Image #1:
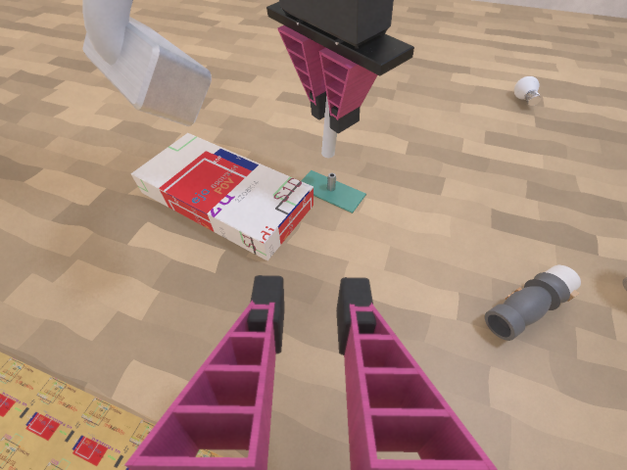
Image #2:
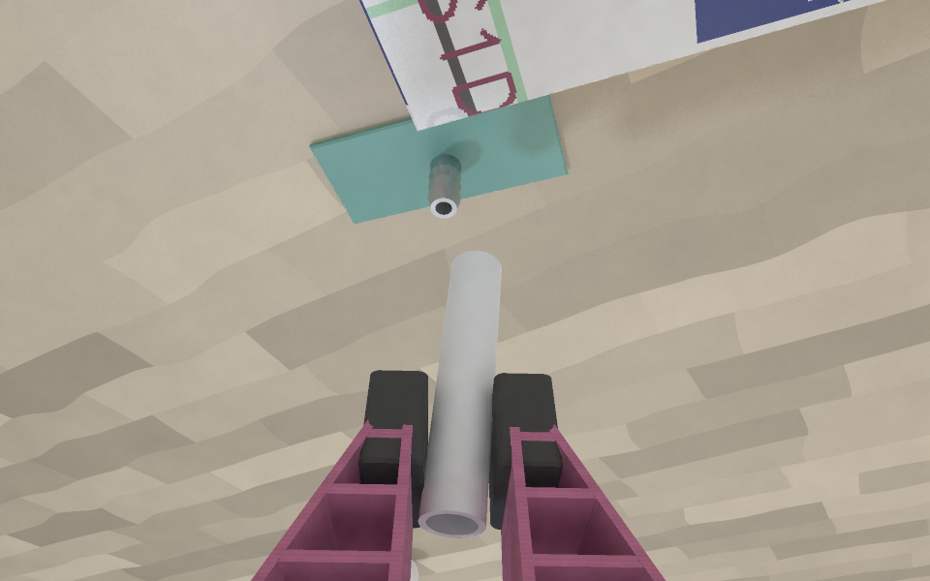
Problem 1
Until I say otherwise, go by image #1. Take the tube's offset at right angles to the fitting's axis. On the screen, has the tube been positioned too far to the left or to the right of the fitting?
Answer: It has been positioned too far to the left.

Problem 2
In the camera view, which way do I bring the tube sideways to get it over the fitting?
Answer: To the right

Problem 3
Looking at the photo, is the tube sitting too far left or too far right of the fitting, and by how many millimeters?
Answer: Too far left, 4.2 mm

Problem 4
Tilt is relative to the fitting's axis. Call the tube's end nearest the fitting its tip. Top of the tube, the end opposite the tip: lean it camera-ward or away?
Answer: Away

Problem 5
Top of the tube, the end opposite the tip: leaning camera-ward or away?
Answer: Camera-ward

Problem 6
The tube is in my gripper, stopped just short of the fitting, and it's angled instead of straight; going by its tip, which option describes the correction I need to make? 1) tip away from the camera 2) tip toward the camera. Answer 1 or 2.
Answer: 2

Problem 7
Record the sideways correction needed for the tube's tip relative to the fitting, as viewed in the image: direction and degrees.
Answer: Right, 2.8°

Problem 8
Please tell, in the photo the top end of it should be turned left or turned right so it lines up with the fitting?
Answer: left

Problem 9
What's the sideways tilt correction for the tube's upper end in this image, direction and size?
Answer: Left, 2.8°

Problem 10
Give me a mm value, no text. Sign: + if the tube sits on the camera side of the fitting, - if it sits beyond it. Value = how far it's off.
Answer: -6.1

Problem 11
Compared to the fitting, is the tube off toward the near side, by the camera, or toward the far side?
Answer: Toward the far side, 6.1 mm.
